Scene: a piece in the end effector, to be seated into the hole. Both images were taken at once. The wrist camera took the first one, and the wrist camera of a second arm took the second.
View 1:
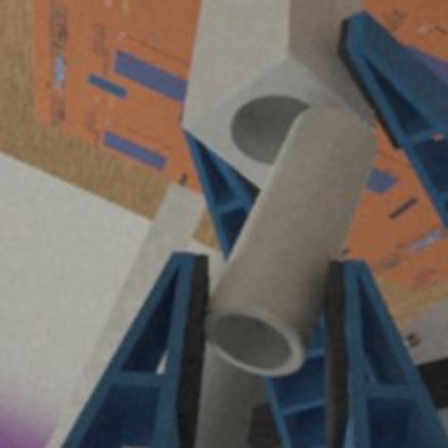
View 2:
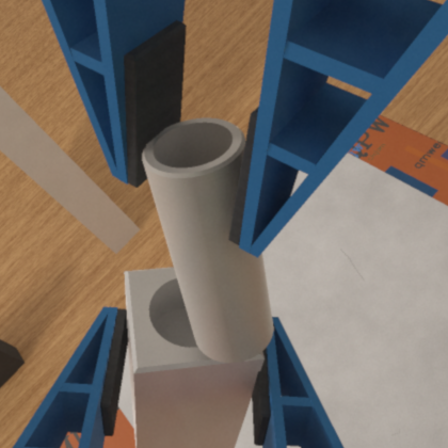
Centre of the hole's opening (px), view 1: x=277, y=131
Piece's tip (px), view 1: x=333, y=141
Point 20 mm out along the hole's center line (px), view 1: x=274, y=204
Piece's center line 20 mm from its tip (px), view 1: x=304, y=213
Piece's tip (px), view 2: x=233, y=329
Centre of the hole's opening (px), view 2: x=189, y=310
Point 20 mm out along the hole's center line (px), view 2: x=195, y=257
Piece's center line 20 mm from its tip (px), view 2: x=219, y=265
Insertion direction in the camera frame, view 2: [-0.05, 0.67, 0.74]
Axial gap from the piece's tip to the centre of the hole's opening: 0.0027 m
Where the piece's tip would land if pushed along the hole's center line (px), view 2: x=232, y=335
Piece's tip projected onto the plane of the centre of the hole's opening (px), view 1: x=333, y=132
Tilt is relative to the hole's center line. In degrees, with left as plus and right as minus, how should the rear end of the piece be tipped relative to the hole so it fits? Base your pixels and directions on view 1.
-17°
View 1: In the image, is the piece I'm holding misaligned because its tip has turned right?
Yes
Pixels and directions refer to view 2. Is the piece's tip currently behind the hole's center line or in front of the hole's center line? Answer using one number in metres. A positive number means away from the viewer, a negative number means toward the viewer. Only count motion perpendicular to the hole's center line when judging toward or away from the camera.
-0.0044
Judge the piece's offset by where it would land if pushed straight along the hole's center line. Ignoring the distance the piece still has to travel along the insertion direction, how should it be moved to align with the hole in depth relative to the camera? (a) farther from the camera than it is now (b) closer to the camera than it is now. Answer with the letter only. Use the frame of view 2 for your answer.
a
